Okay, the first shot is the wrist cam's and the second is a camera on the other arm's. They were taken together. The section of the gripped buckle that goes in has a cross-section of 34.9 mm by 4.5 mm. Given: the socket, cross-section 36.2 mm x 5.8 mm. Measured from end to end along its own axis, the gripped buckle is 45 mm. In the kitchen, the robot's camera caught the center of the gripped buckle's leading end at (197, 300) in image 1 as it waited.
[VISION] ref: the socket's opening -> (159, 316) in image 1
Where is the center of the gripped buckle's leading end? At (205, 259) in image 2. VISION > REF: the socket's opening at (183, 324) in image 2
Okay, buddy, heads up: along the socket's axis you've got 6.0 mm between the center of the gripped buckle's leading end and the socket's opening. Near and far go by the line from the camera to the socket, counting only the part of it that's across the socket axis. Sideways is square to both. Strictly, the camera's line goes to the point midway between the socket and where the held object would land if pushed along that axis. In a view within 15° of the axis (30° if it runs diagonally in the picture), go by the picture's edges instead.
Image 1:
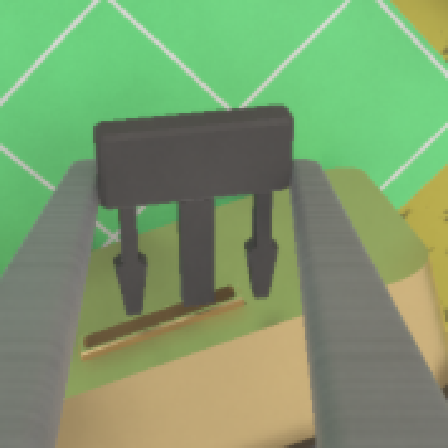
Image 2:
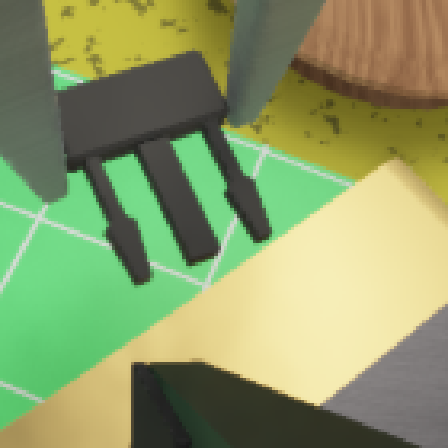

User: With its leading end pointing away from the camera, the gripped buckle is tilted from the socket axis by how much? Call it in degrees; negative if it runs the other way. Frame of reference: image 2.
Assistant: +2.8

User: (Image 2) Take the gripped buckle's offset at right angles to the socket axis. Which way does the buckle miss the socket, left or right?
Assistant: right

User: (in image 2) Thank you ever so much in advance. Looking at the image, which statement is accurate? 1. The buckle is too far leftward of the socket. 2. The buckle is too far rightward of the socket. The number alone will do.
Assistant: 2

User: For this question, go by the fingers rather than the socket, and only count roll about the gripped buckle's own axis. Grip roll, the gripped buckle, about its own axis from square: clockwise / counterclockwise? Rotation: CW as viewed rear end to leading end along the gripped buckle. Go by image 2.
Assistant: Counterclockwise

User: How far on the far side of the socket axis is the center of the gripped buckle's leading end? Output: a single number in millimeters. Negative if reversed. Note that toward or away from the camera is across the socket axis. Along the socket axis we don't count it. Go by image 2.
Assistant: -3.6

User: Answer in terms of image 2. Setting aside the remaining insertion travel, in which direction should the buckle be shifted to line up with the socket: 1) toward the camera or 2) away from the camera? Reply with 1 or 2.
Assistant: 2

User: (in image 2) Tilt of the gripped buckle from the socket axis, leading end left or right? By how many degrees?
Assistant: Left, 17.2°

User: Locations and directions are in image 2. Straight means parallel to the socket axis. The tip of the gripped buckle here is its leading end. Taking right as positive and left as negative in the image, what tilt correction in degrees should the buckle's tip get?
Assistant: 17.2°

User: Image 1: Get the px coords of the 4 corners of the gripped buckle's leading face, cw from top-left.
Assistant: (124, 302), (265, 284), (270, 297), (126, 316)

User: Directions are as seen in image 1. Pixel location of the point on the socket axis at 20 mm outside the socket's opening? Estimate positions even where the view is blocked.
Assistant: (131, 243)

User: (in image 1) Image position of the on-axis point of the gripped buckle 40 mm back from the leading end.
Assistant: (194, 141)

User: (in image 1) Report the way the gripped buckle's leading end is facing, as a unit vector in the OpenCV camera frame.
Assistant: [0.00, 0.84, 0.54]

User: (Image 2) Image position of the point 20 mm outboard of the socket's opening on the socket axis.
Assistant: (122, 256)

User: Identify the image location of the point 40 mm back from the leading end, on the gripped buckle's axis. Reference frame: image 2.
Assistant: (127, 96)

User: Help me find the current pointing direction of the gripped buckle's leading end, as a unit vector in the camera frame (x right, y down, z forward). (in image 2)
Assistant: [0.35, 0.88, -0.31]

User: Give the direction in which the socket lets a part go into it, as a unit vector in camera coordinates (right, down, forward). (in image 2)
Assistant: [0.58, 0.70, -0.41]

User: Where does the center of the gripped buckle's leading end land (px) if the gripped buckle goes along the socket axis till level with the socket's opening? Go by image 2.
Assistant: (224, 279)

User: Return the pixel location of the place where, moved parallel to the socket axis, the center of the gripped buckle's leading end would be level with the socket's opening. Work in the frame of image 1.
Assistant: (205, 322)
